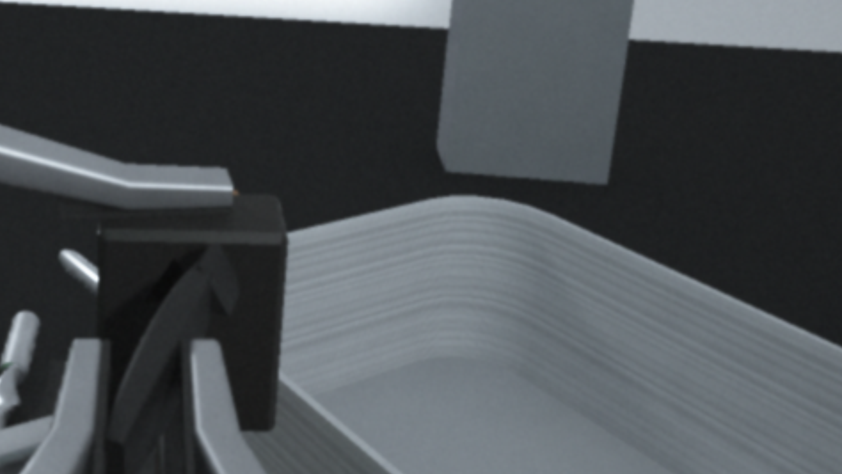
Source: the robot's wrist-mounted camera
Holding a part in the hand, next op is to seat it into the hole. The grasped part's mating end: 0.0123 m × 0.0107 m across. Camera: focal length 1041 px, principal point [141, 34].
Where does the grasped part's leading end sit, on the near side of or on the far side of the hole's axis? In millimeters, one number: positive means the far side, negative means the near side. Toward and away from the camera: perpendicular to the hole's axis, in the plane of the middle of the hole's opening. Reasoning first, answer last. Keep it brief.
Tip at [217, 258], hole at [173, 288]
Gap along the axis ≈ 5.2 mm
Pushed straight in, it lands at [216, 245]
Its miss has a component of 40.5 px to the near side
Scale that way ≈ 4.13 px/mm
Offset = 40.5 / 4.13 = 9.8 mm
So: -9.8
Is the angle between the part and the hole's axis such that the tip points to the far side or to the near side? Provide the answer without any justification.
near side
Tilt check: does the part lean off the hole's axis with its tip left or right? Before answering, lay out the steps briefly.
Tip at [217, 258]
50 mm back along its center line: [129, 432]
If it were straight, that would be at [235, 426]
The difference has a component of 106.8 px left
At about 6.21 px/mm, that's 106.8 / 6.21 = 17.2 mm
Its rear end leans asin(17.2 / 50) = 20° that way, so its tip points right
So: right
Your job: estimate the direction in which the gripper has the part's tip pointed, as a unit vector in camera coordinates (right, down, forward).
[0.35, -0.38, 0.85]
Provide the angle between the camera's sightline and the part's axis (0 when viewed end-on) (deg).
39
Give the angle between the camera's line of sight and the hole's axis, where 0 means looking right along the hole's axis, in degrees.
33
